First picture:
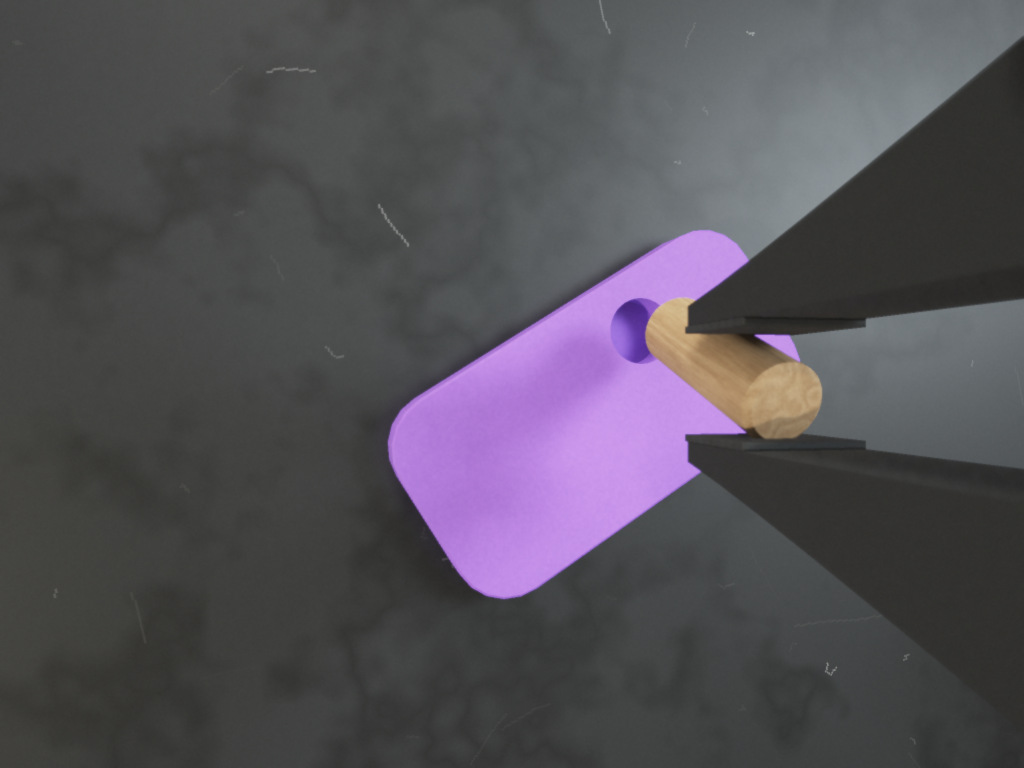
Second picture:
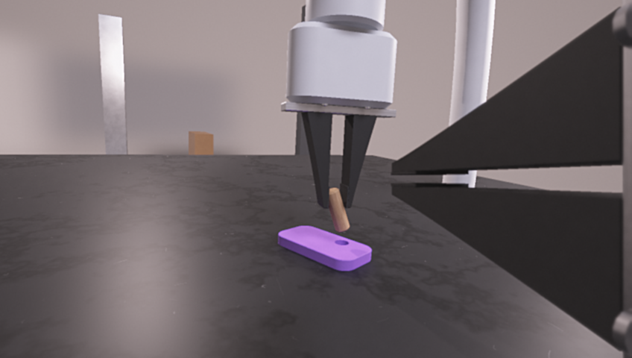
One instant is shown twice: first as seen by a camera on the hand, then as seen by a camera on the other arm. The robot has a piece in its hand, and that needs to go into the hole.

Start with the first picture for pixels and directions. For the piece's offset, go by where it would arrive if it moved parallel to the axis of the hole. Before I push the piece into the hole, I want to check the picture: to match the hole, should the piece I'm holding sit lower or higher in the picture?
higher
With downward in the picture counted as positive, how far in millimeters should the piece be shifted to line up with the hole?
-0.7 mm
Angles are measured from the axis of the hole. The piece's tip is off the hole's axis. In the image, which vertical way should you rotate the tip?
Down
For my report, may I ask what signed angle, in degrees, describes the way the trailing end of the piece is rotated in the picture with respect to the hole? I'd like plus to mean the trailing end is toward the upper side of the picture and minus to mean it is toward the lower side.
-21°
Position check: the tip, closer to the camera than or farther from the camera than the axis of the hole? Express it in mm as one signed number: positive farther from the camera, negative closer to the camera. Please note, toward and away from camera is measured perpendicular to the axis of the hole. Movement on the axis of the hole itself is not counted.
1.0
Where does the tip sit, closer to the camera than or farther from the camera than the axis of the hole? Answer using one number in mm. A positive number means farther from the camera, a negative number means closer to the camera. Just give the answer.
1.0
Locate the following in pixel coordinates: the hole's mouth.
(641, 330)
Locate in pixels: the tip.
(675, 329)
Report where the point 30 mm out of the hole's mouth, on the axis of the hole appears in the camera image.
(719, 318)
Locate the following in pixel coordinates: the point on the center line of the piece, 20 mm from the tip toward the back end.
(730, 368)
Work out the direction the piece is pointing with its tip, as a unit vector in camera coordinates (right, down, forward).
[-0.23, -0.36, 0.90]
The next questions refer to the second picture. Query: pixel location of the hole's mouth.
(341, 242)
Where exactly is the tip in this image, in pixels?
(342, 228)
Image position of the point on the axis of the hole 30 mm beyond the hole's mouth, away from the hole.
(344, 208)
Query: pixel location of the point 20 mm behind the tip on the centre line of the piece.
(336, 207)
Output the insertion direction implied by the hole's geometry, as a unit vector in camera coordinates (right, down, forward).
[-0.06, 0.98, 0.18]
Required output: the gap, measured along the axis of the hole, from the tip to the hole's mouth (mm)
12.6
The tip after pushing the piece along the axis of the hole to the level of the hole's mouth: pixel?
(341, 243)
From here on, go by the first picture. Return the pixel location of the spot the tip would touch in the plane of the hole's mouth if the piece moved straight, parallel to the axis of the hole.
(646, 333)
